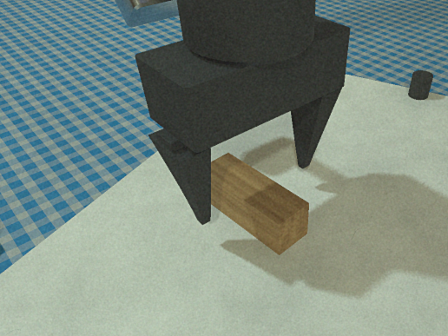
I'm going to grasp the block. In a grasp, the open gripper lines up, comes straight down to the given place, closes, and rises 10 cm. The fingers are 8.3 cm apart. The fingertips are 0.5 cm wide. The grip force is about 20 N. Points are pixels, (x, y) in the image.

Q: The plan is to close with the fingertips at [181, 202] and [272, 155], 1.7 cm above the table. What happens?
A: It's held firmly, and lifts cleanly.
